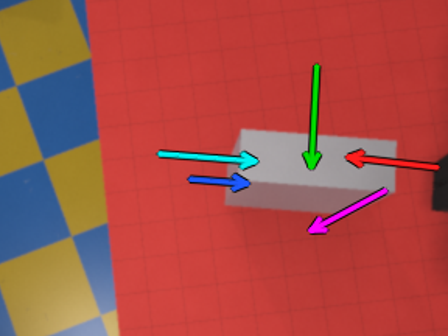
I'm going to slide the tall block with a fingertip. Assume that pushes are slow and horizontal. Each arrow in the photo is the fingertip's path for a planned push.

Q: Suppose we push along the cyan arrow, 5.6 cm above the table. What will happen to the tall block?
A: It slides along with almost no turn.
